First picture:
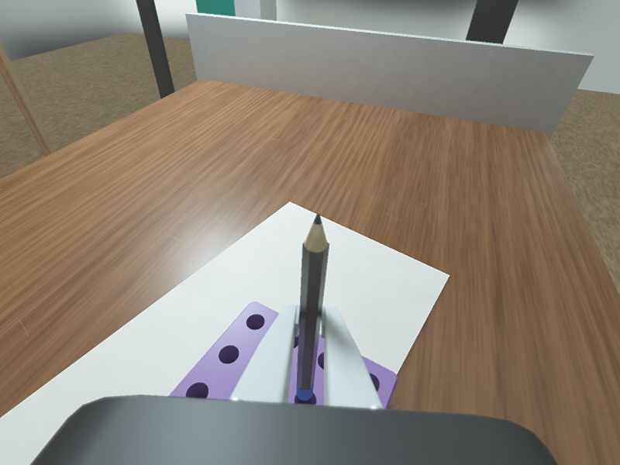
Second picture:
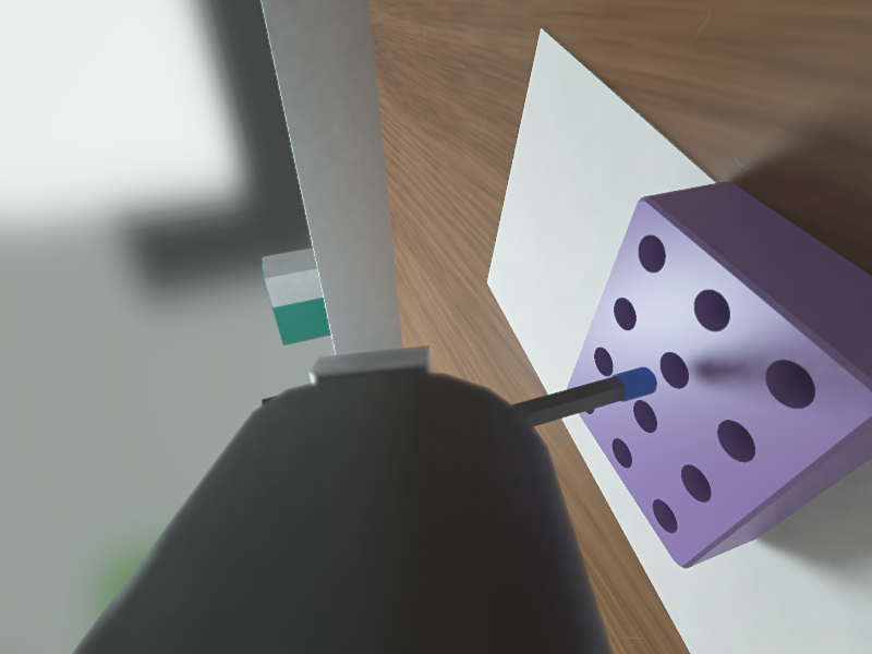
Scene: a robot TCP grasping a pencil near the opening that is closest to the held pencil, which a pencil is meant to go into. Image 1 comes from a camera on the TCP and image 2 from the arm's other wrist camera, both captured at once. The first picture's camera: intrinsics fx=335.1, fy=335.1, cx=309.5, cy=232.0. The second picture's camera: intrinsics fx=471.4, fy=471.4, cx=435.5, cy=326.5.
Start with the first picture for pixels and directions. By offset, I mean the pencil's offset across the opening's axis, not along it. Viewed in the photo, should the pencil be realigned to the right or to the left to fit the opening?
Right
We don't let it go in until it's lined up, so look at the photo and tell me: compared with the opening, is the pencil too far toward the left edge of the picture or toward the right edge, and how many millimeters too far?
Toward the left edge, 0.8 mm
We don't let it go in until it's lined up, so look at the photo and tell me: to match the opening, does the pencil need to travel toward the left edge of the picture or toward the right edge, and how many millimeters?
Toward the right edge, 0.8 mm
